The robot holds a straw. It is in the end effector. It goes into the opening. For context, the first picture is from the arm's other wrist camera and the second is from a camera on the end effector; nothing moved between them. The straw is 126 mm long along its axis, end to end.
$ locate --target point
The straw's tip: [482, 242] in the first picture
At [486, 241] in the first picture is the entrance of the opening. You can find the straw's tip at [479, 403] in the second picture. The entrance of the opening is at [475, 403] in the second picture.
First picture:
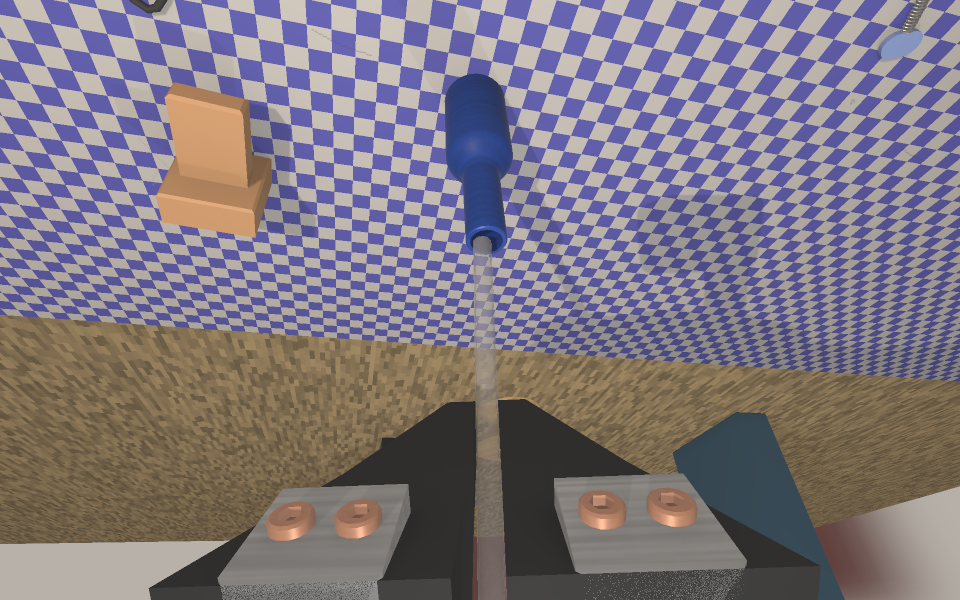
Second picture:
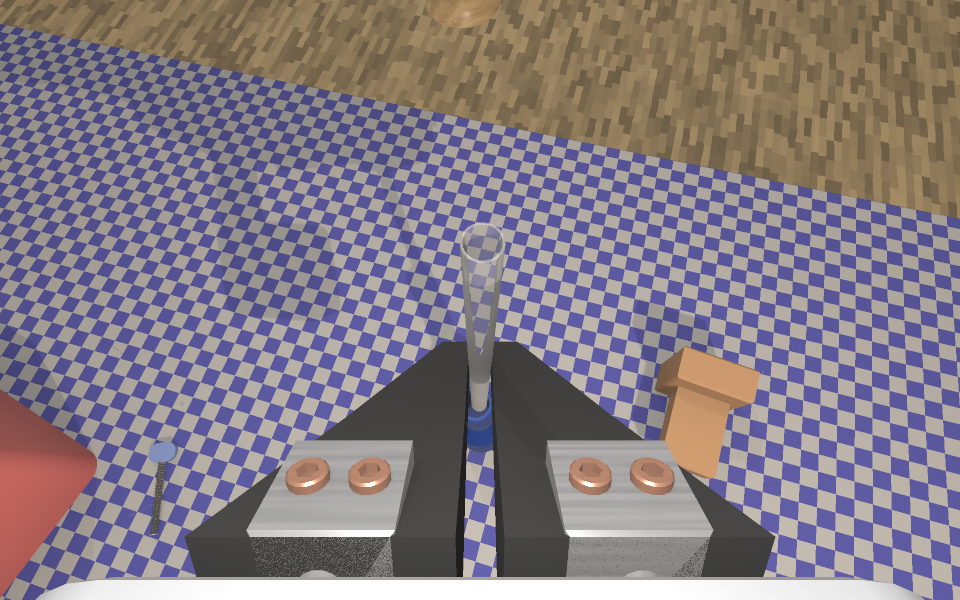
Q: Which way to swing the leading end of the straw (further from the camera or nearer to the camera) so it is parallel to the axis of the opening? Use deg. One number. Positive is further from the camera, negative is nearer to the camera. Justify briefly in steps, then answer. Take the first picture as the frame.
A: If it were straight, the straw would be seen about 47° from end-on
It's seen about 47° from end-on
Its rear end leans 47 - 47 = 0°
Answer: 0

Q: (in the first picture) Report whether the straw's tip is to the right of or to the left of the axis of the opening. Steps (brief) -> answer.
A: Leading end at [482, 242], opening at [486, 241]
Gap along the axis ≈ 0.3 mm
Pushed straight in, it lands at [482, 241]
Its miss has a component of 4.5 px to the left
Scale that way ≈ 3.19 px/mm
Offset = 4.5 / 3.19 = 1.4 mm
Answer: Left

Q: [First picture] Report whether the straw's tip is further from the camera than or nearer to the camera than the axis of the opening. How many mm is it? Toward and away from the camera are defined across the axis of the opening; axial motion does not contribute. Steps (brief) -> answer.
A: Leading end at [482, 242], opening at [486, 241]
Gap along the axis ≈ 0.3 mm
Pushed straight in, it lands at [482, 241]
Its miss has a component of 0.4 px nearer to the camera
Scale that way ≈ 2.19 px/mm
Offset = 0.4 / 2.19 = 0.2 mm
Answer: Nearer, 0.2 mm

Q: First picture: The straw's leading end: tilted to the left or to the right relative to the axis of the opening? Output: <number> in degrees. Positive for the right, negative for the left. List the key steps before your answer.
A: Leading end at [482, 242]
50 mm back along its center line: [486, 388]
If it were straight, that would be at [493, 388]
The difference has a component of 7.2 px to the left
At about 3.98 px/mm, that's 7.2 / 3.98 = 1.8 mm
Its rear end leans asin(1.8 / 50) = 2° that way, so its leading end points to the right
Answer: 2

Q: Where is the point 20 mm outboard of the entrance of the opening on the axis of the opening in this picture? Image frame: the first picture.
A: [490, 292]

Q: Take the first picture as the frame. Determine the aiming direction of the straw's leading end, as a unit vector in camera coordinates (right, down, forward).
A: [-0.02, -0.80, 0.59]

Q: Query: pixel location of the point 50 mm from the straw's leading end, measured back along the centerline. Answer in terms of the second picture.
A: [479, 374]

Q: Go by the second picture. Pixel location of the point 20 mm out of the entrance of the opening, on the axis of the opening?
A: [472, 393]

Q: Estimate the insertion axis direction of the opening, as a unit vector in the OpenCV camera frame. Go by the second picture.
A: [0.03, 0.36, 0.93]

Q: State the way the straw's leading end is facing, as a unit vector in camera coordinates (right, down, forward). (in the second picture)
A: [0.00, 0.36, 0.93]

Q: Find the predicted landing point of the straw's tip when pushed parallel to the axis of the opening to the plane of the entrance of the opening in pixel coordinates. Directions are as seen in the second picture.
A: [479, 403]
